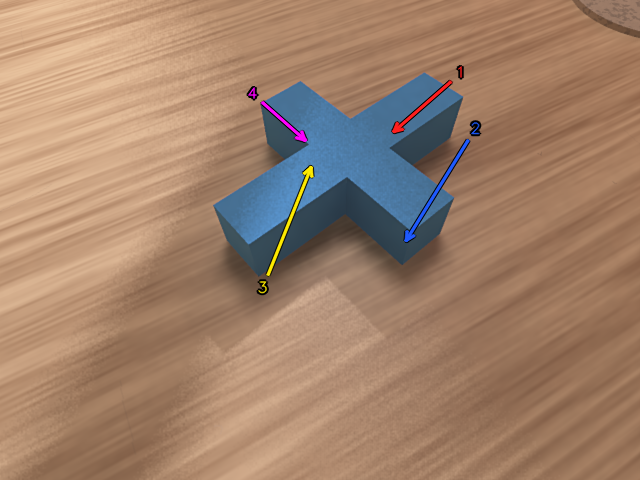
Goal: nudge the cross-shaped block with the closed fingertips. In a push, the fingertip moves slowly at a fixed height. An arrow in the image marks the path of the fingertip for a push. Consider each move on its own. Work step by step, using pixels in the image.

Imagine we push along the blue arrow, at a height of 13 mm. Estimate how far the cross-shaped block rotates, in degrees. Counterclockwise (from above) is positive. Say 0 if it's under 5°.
Center of mass: [347, 166]
Path: [467, 140] to [406, 240]
Looking along the push, its line passes 40 mm left of the center of mass.
Pushing on the left turns it clockwise.
Answer: -27

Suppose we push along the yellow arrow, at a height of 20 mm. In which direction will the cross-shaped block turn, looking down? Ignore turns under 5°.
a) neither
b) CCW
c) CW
Center of mass: [347, 166]
Path: [268, 274] to [311, 167]
Looking along the push, its line passes 14 mm left of the center of mass.
Pushing on the left turns it clockwise.
Answer: c
